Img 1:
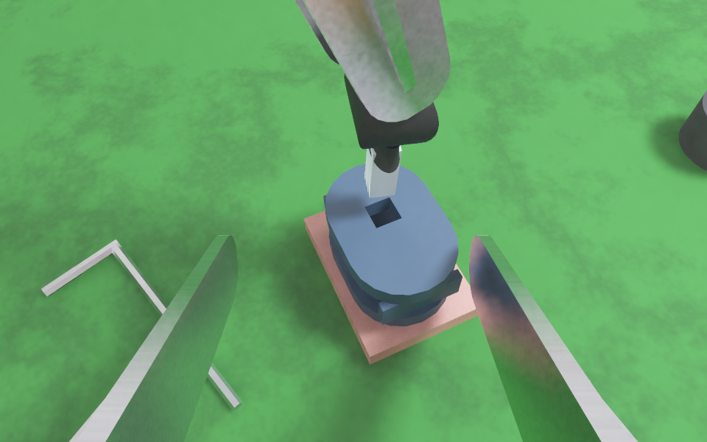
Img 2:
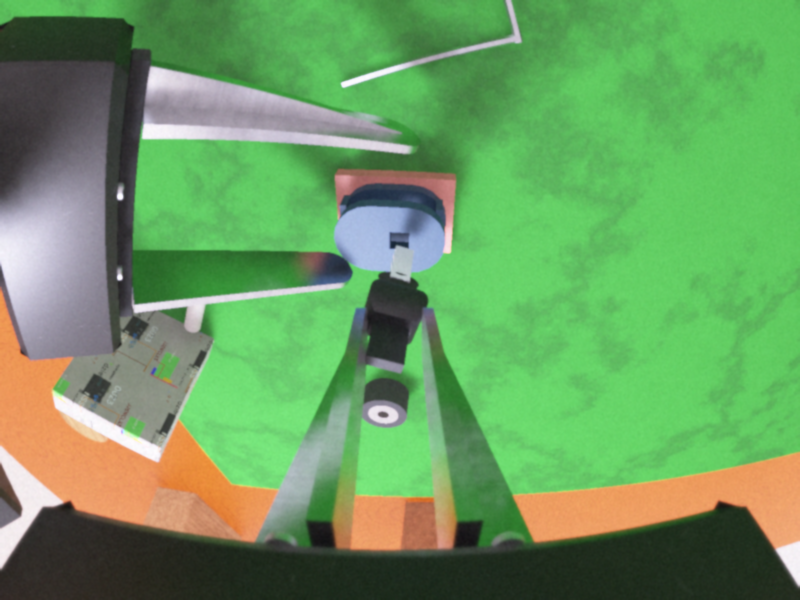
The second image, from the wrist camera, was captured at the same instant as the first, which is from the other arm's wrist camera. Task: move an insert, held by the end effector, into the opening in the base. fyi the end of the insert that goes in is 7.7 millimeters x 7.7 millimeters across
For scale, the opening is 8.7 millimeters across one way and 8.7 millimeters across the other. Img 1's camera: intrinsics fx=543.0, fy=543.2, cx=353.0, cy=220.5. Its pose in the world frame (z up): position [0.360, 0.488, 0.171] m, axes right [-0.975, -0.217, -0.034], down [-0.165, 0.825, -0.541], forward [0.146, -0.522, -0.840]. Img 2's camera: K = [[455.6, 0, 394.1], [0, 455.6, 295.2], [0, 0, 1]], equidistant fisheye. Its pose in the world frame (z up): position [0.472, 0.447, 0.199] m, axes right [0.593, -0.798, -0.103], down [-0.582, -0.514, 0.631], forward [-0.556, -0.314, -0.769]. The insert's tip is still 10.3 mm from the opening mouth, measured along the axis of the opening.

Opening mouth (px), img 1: [383, 212]
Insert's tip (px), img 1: [379, 186]
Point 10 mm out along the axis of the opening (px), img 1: [383, 193]
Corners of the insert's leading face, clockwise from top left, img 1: [364, 178], [389, 175], [394, 195], [369, 198]
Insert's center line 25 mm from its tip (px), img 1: [386, 128]
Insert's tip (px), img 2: [402, 254]
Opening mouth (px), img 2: [399, 241]
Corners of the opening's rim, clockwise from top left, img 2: [389, 232], [409, 233], [408, 249], [389, 248]
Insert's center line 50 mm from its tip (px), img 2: [387, 344]
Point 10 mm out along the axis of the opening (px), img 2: [397, 253]
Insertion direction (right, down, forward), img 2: [0.10, -0.63, 0.77]
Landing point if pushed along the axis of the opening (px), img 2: [405, 241]
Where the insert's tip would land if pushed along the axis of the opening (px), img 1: [379, 206]
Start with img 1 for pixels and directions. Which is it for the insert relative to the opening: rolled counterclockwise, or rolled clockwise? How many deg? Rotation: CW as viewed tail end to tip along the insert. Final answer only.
Clockwise, 15°
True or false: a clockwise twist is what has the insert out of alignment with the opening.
True
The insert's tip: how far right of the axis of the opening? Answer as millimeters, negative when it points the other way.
-1.2
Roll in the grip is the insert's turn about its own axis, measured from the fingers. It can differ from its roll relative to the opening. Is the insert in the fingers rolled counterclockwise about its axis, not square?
No
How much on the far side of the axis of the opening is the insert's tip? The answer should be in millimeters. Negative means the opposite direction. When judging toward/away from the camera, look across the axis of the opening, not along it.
2.2
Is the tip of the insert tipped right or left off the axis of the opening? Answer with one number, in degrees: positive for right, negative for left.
-4
